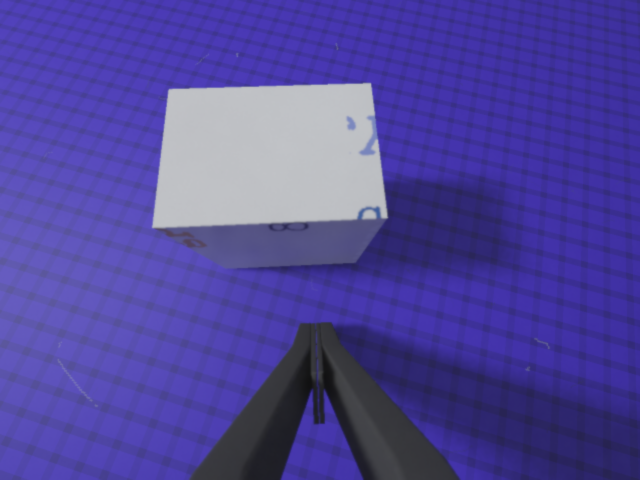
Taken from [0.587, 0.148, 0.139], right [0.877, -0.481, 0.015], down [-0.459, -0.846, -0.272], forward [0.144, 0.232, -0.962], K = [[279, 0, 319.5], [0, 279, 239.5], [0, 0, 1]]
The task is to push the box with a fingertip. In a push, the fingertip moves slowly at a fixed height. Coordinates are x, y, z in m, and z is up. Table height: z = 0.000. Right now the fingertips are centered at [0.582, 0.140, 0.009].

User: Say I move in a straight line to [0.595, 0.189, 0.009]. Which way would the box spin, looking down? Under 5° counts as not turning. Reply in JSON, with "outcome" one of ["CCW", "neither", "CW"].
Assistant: {"outcome": "neither"}
